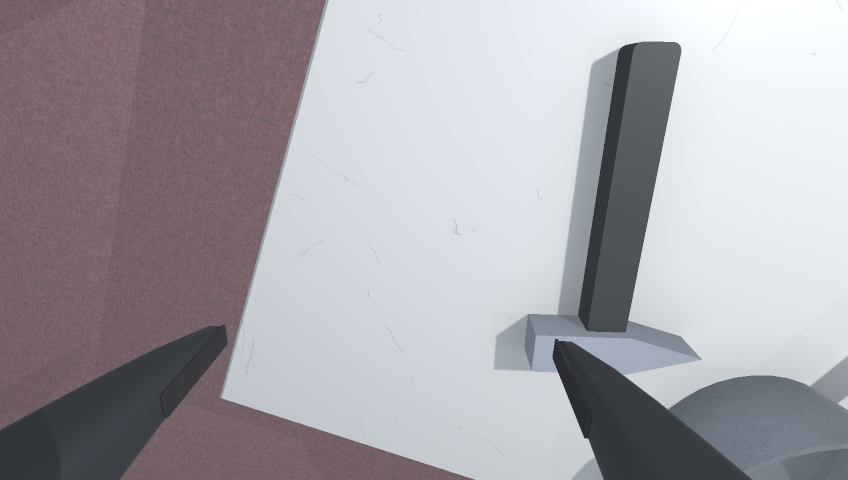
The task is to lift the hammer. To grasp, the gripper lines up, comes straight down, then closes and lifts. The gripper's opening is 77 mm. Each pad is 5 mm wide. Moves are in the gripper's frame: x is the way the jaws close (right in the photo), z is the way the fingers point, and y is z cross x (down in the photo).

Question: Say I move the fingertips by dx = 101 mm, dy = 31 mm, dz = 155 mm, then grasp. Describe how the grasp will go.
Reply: It swings in the fingers, since they grip too far from its center of mass.
